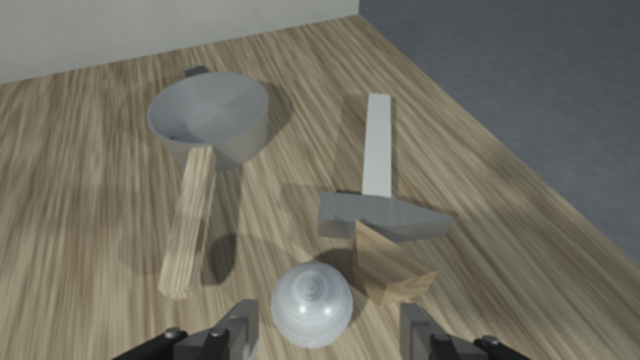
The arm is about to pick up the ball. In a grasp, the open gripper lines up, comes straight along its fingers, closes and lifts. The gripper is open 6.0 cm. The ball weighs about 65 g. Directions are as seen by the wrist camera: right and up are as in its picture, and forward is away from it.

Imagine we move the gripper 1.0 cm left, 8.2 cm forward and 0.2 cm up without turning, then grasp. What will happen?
It slips out of the fingers as they lift.
